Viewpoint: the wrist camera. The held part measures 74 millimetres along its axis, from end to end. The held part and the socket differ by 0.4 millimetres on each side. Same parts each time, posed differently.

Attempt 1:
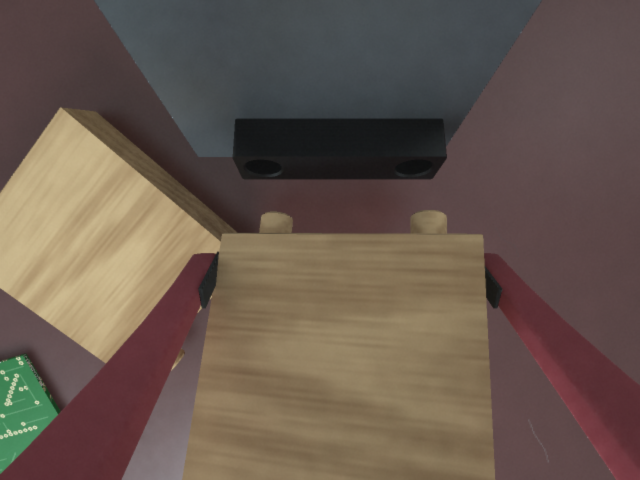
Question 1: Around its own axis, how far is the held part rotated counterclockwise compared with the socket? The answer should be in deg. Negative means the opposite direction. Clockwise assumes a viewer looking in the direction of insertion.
13.2

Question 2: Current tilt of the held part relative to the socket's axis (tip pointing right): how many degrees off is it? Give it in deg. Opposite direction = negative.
4.4

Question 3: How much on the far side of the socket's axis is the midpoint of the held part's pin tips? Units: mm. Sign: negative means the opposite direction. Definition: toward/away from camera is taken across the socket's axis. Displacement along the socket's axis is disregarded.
2.0

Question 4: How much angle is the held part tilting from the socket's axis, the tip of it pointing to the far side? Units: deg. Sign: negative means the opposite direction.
2.2

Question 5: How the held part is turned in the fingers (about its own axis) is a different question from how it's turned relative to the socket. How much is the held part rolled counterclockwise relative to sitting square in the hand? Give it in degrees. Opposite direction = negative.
13.1

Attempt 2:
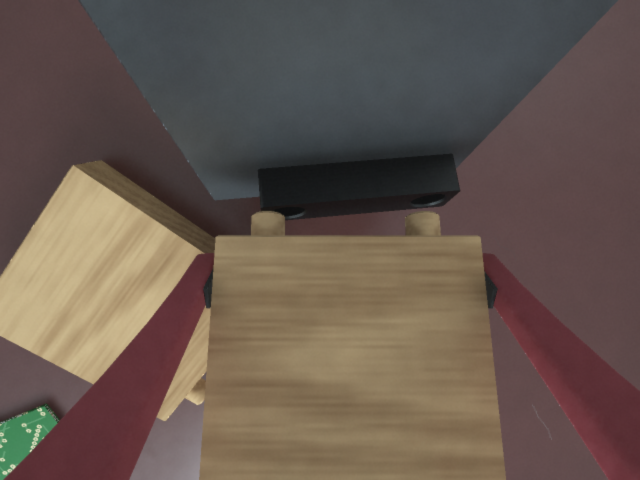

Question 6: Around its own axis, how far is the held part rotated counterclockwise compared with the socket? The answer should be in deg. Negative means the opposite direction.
2.7

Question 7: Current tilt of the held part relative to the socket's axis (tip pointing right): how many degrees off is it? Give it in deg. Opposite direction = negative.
6.0

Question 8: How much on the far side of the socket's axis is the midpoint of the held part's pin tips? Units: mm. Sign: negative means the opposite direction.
-6.9

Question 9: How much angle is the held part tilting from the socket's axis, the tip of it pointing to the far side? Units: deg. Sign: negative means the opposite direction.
1.4

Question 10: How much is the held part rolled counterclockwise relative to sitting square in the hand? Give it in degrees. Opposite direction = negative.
0.0

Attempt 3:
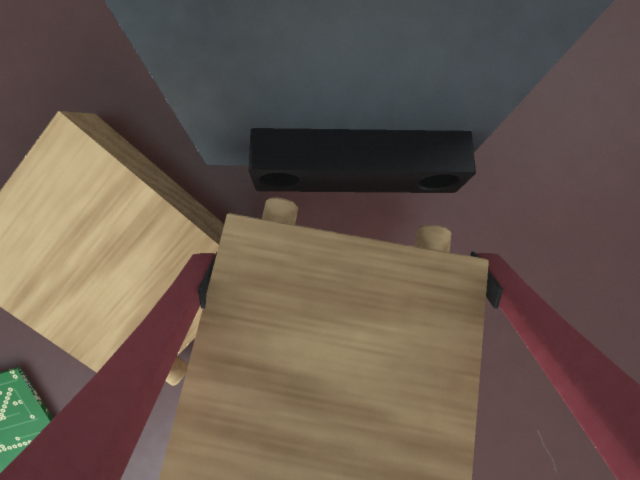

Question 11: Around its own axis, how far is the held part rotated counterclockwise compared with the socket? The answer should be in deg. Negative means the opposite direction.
1.4

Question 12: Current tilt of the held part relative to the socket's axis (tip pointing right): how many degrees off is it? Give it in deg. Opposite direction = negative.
10.4

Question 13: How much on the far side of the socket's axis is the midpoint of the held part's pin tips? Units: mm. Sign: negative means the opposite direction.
5.2

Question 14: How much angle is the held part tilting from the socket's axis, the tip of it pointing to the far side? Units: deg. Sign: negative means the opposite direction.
1.4

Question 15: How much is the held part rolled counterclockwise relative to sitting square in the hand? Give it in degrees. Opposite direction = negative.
0.0

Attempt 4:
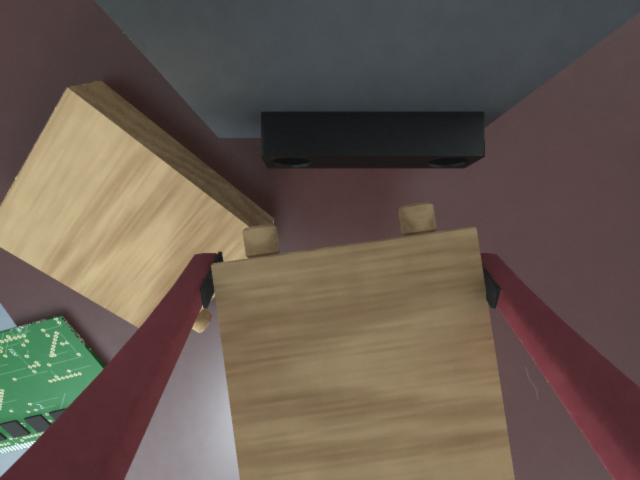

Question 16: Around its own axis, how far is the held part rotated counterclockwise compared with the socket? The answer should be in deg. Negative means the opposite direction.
0.0

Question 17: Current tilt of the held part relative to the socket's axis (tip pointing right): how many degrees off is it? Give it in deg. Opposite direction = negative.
-8.0

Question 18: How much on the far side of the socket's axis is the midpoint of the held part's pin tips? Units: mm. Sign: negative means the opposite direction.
-1.0

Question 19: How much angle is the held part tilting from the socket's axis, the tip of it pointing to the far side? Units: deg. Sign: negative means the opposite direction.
-1.0

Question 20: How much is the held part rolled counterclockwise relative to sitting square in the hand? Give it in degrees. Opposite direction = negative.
0.0

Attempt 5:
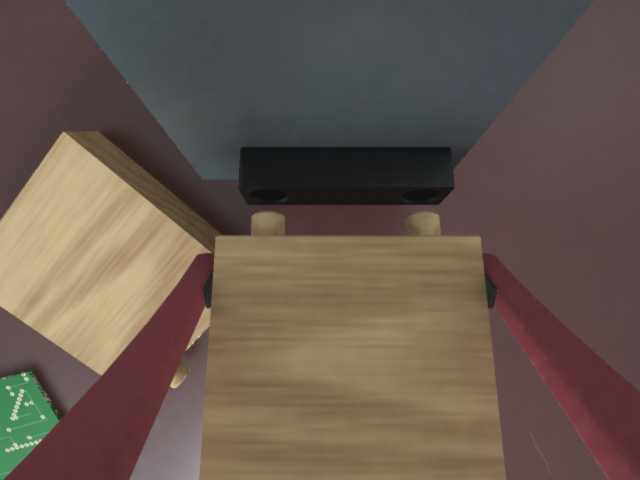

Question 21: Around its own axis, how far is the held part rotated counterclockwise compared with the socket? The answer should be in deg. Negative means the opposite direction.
0.0

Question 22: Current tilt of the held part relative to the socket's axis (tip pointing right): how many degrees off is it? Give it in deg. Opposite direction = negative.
0.0

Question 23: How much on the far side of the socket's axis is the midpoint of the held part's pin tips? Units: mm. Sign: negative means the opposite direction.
0.0

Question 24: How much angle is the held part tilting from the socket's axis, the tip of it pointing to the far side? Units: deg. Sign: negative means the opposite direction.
0.0

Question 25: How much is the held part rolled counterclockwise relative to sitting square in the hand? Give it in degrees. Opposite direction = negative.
0.0

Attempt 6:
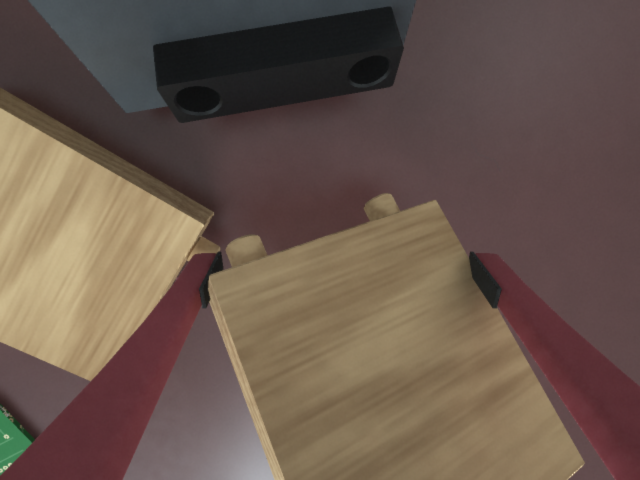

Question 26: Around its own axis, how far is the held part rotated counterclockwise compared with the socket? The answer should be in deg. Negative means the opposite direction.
-18.4

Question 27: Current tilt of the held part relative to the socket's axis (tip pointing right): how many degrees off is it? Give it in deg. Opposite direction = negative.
-13.0

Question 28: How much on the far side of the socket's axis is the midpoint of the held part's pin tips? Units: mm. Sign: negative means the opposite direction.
17.8

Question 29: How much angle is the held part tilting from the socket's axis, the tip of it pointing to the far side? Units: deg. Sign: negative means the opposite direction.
0.3

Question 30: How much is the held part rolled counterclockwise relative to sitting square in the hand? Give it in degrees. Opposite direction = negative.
-18.0

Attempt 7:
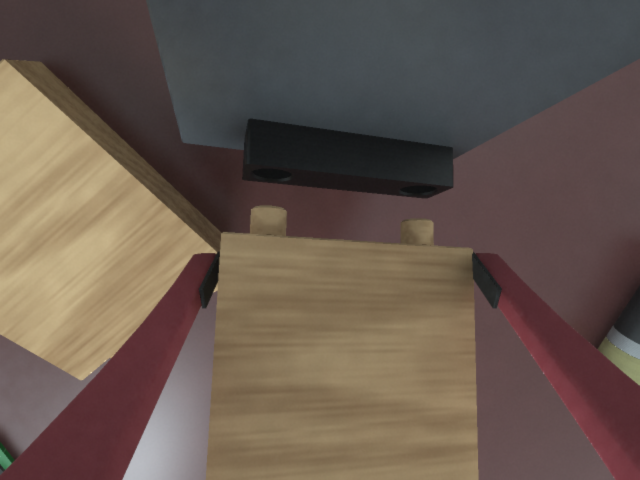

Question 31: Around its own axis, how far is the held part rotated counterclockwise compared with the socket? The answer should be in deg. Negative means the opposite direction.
0.0

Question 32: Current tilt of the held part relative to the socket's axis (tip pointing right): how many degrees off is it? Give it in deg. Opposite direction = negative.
0.0

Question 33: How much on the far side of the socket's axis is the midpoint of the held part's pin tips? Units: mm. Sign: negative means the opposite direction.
0.1

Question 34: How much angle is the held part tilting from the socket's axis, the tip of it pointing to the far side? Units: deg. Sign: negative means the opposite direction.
-0.2

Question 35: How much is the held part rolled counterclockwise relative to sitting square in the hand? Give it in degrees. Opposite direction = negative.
-15.0

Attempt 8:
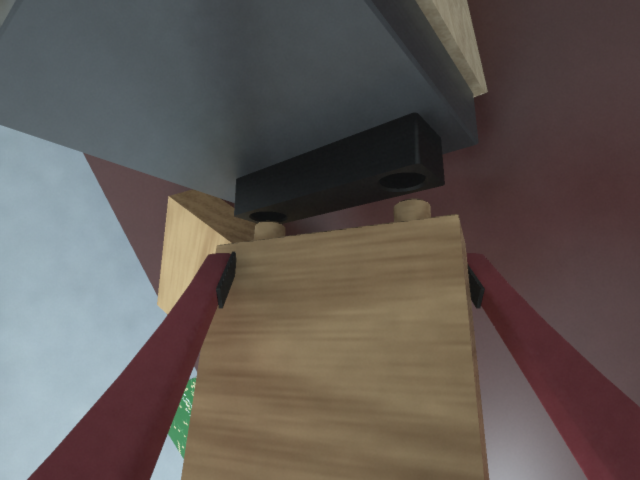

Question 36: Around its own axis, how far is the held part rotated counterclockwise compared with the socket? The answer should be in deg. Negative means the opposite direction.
-13.7

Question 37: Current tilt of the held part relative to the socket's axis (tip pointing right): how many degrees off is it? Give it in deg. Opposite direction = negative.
2.3

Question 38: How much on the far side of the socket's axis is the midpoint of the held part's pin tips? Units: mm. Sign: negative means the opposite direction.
8.4

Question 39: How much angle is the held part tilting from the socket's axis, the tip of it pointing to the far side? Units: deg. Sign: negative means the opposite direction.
7.4

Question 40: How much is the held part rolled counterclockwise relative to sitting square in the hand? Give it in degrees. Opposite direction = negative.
24.2
